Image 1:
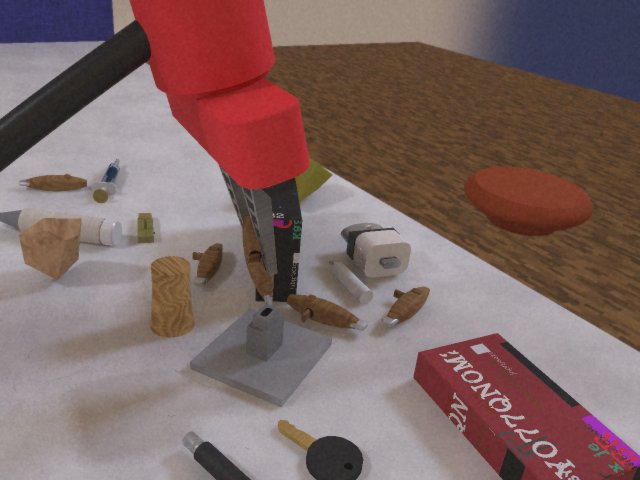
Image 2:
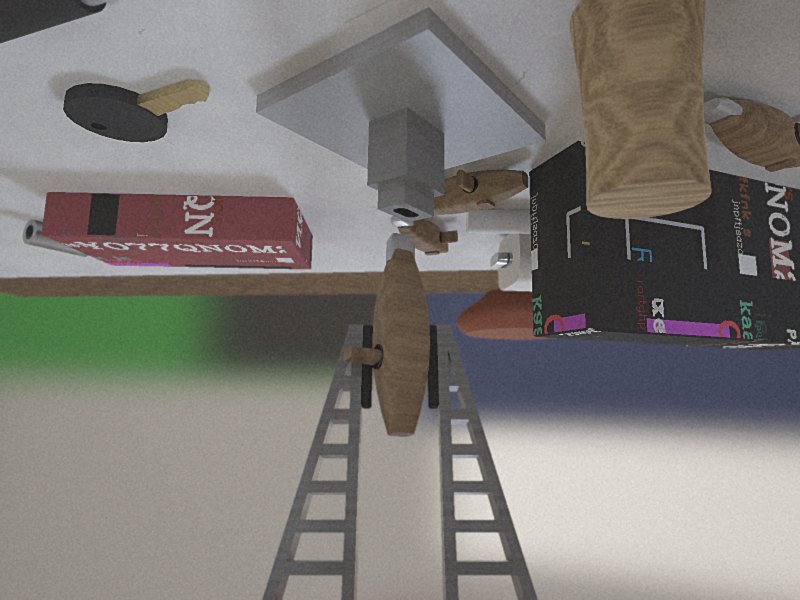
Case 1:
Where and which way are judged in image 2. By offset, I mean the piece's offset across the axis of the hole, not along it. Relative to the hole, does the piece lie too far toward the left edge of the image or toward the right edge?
It lies too far toward the left edge.

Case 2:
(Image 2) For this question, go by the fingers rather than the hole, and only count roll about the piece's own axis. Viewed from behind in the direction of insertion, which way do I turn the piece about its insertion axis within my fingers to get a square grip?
Anticlockwise

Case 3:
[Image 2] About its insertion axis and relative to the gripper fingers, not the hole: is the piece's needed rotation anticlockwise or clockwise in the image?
anticlockwise

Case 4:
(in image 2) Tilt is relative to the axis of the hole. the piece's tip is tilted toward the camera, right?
no

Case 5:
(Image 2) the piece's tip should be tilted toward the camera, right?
yes

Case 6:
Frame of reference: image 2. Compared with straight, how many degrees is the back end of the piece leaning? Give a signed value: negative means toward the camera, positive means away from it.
-15°

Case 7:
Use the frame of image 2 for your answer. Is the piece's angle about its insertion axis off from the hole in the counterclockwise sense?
Yes.

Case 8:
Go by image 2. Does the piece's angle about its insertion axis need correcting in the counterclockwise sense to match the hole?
No.

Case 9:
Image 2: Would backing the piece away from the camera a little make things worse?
Yes

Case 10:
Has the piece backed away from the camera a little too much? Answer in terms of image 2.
Yes

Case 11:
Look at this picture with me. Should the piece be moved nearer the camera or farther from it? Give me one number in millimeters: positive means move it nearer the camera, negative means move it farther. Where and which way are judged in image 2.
+1.1 mm
